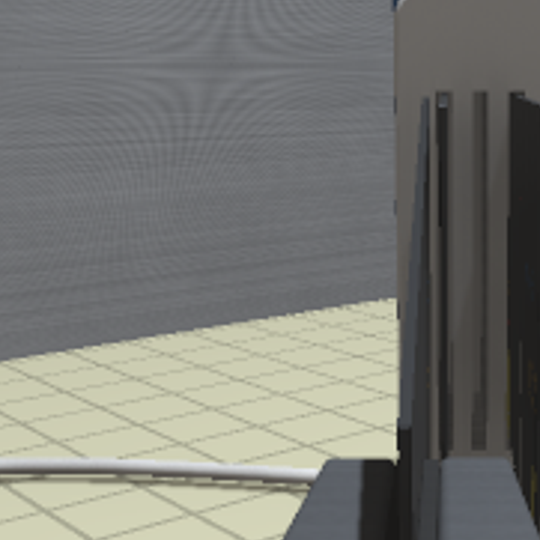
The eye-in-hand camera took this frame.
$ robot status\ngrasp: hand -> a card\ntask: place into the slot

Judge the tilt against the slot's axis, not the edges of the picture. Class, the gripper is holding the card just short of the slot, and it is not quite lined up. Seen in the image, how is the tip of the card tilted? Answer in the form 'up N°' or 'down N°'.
up 13°

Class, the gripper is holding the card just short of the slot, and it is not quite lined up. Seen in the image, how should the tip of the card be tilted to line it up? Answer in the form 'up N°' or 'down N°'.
down 13°

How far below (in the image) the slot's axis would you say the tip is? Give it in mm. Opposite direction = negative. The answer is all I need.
-1
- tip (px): (427, 290)
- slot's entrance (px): (479, 277)
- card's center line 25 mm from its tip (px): (424, 372)
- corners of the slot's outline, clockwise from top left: (472, 91), (488, 90), (486, 449), (472, 449)
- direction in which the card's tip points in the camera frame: [0.00, -0.45, 0.89]

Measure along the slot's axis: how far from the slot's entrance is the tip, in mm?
Hard to tell when looking along the axis: roughly 5 to 25 mm. A look from the side would settle it.
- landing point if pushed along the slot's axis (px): (429, 270)
